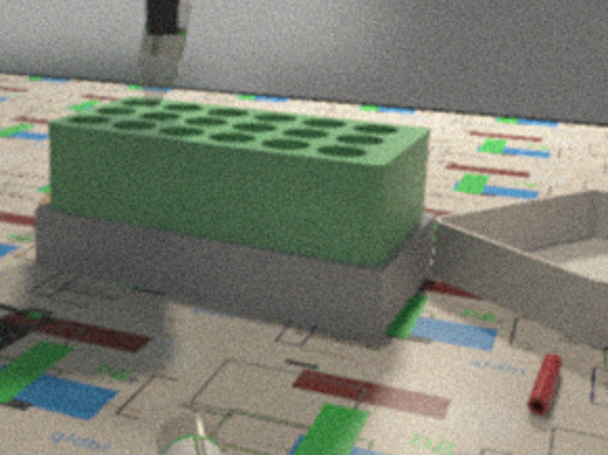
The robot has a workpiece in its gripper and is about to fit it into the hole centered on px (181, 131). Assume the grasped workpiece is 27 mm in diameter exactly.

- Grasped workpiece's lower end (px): (151, 106)
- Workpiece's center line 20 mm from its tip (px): (157, 75)
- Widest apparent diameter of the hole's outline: 46 px
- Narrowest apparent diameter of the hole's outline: 10 px
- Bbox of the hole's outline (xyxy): [158, 126, 205, 136]
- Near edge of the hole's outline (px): (182, 136)
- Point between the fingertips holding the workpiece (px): (161, 31)
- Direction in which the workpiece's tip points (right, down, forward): [-0.17, 0.94, 0.28]
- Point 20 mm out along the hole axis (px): (182, 100)
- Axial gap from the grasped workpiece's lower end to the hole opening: 15.1 mm
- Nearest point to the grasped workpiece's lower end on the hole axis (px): (182, 107)
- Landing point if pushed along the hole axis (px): (151, 129)
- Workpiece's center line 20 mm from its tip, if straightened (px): (151, 75)
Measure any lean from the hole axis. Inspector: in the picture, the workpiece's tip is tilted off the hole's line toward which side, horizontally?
Left
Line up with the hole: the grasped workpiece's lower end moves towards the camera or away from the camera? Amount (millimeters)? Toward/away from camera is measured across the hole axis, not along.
Unclear from this view: probably between 17.0 mm towards and 8.0 mm away. I'd look again from closer, or from another side.
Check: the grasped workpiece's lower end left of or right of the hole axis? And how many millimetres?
19.4 mm left
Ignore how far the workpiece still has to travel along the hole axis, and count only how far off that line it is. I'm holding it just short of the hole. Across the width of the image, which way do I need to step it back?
To the right.
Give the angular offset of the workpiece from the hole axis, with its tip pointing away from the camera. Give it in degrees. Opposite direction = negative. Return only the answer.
+2
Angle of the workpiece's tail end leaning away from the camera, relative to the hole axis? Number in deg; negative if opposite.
-2
